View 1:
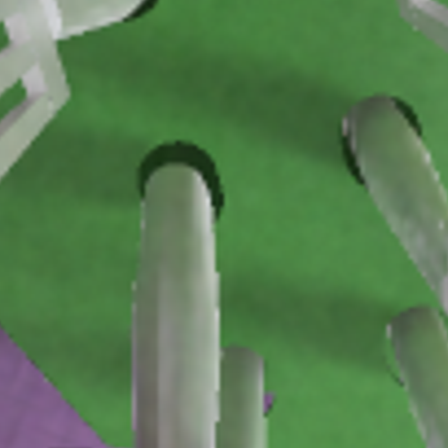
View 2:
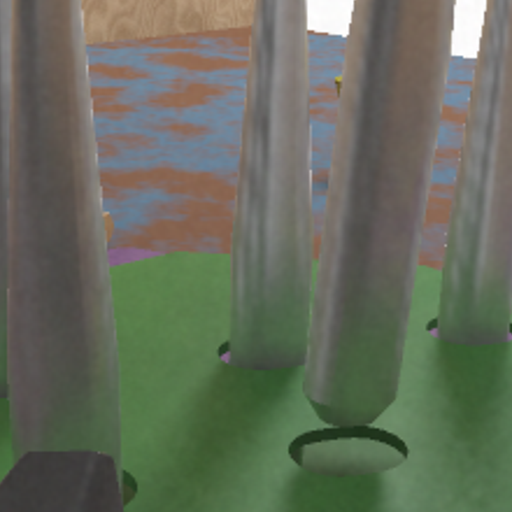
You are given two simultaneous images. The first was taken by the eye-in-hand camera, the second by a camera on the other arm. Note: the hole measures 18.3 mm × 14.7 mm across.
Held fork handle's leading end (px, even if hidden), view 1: (179, 194)
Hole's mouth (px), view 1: (180, 189)
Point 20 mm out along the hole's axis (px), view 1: (173, 222)
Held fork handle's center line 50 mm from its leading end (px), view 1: (176, 326)
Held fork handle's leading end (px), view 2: (346, 417)
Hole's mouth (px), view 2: (348, 449)
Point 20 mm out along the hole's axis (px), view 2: (356, 327)
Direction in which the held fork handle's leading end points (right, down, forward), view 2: [-0.13, 0.93, 0.34]
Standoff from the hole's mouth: 5.5 mm
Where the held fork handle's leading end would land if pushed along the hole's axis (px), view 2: (343, 449)
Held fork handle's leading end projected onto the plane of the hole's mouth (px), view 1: (180, 186)
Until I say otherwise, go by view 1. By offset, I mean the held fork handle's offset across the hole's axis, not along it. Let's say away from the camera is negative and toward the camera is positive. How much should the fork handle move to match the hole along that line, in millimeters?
-0.7 mm
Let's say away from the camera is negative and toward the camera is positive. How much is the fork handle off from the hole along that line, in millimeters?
+0.7 mm
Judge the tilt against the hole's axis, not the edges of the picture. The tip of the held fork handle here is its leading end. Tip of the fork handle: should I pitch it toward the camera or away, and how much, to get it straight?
Away, 4°
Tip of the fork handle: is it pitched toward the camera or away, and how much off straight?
Toward, 4°
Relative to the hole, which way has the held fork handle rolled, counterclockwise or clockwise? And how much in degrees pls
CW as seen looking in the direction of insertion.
Counterclockwise, 1°
